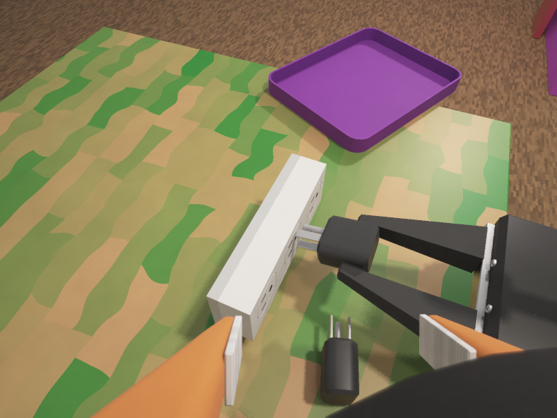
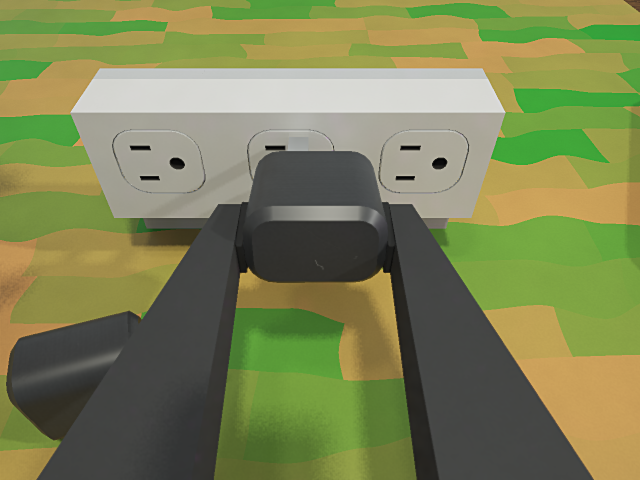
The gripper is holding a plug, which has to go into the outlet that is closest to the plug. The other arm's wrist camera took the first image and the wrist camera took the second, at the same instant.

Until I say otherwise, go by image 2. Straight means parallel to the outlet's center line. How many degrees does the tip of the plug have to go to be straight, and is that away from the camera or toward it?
11°, toward the camera
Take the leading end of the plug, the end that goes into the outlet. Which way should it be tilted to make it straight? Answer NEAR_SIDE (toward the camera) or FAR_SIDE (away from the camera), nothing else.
NEAR_SIDE
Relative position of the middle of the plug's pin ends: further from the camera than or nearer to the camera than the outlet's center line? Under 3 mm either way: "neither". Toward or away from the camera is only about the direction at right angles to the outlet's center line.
nearer
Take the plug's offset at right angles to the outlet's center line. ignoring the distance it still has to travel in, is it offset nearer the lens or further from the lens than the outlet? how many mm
nearer the lens, 5.0 mm
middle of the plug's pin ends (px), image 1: [300, 232]
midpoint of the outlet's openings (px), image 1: [292, 243]
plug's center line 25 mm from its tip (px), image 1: [332, 240]
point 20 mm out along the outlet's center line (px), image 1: [318, 253]
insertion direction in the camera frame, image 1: [-0.92, -0.32, 0.24]
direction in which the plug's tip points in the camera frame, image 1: [-0.90, -0.19, 0.39]
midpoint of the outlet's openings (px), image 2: [291, 163]
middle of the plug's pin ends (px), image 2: [314, 156]
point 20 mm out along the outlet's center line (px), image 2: [289, 202]
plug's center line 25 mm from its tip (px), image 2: [314, 193]
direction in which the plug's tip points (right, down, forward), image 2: [-0.01, -0.57, 0.82]
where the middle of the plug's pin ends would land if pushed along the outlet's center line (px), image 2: [314, 152]
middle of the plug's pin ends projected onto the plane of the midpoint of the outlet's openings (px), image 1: [297, 231]
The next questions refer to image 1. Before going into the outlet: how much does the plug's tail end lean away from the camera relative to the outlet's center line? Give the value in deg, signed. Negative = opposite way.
-9
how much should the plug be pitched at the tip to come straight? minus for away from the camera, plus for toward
+9°
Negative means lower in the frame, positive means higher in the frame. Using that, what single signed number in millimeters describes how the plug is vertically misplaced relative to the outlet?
+9.2 mm
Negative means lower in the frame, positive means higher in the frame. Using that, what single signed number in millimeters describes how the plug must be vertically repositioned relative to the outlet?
-9.2 mm
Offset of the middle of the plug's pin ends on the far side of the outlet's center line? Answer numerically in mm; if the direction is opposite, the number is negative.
0.4
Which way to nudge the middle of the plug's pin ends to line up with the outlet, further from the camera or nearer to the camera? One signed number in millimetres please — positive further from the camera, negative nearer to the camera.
-0.4
